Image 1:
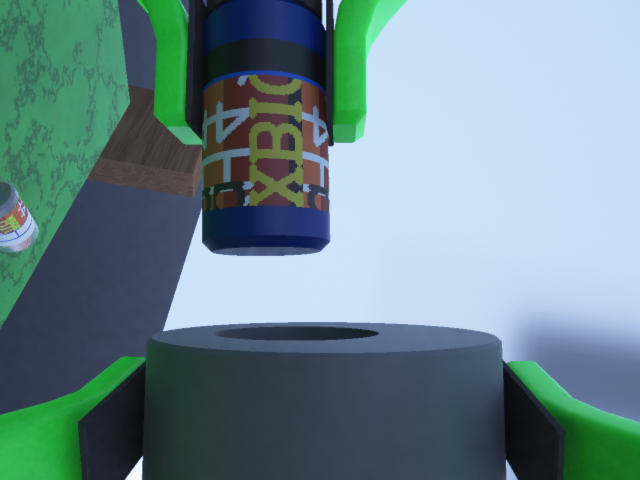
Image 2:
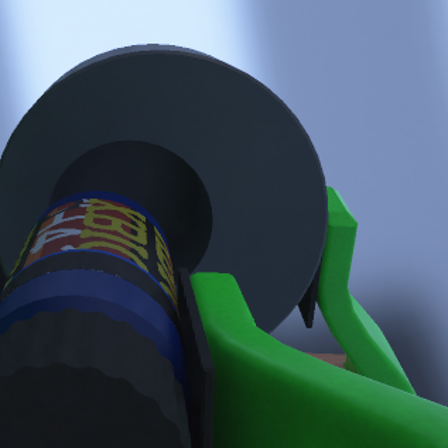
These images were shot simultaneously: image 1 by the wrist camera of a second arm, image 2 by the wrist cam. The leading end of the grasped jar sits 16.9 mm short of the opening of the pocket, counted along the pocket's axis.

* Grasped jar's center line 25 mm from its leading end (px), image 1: [266, 137]
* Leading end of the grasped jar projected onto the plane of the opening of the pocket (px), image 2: [99, 228]
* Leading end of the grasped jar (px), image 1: [267, 252]
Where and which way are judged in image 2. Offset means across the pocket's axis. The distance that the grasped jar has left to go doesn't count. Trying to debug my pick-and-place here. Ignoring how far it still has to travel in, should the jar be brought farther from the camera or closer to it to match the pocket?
Closer
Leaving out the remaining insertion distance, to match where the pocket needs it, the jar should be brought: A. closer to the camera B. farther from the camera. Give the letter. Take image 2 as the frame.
A
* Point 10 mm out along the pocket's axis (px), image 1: [296, 284]
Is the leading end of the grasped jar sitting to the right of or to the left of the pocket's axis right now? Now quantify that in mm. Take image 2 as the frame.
Left, 6.2 mm
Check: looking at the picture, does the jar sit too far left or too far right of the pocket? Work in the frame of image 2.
Too far left
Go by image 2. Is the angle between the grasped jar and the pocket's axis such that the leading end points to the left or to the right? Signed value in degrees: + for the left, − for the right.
-1
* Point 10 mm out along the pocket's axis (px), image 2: [130, 236]
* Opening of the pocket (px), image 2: [129, 220]
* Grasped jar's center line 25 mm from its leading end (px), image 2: [88, 316]
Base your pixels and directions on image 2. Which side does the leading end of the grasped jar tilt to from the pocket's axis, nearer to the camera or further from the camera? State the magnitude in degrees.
0 degrees
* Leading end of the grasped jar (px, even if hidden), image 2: [97, 257]
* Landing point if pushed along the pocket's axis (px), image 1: [265, 332]
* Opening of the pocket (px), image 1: [296, 332]
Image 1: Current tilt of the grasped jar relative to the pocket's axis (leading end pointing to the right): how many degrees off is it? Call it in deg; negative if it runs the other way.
1
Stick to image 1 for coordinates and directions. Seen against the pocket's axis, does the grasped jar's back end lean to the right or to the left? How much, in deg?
Left, 1 degree
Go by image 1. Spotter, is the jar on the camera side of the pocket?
Yes
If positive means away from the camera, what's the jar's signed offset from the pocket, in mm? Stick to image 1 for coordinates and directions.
-1.1 mm
